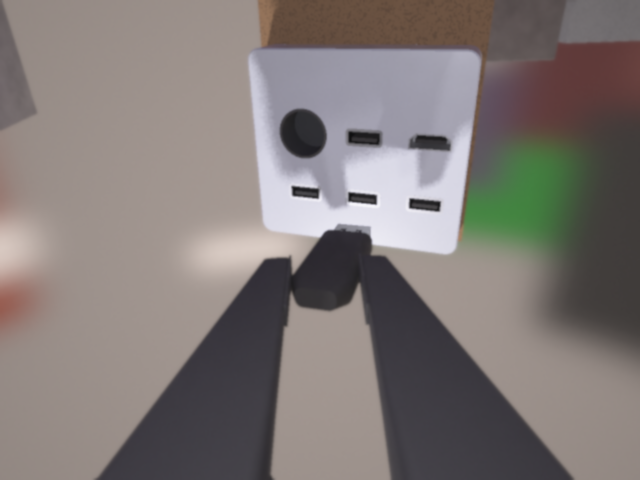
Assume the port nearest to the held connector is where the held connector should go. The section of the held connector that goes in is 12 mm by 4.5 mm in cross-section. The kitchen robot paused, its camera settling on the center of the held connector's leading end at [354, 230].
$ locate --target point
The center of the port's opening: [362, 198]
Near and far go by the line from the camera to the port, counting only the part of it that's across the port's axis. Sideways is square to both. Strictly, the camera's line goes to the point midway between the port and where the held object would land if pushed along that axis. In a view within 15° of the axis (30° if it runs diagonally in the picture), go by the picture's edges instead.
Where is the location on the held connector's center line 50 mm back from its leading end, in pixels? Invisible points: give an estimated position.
[316, 296]

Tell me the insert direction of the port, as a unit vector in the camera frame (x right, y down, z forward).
[0.32, -0.45, 0.83]

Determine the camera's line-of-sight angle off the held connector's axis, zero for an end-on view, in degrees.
22.5 degrees

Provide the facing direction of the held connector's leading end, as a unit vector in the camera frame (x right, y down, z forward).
[0.26, -0.35, 0.90]

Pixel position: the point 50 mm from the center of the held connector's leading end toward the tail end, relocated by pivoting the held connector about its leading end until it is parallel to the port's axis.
[304, 315]

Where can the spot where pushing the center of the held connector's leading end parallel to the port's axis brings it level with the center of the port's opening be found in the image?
[371, 200]

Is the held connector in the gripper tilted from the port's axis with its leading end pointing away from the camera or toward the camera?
away

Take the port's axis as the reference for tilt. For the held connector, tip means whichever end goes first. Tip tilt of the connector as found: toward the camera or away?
As found, the tip is tilted 7.9° away from the camera.

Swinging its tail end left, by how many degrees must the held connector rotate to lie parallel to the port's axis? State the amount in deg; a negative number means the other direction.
0.2

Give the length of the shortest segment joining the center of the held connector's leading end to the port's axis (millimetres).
4 mm
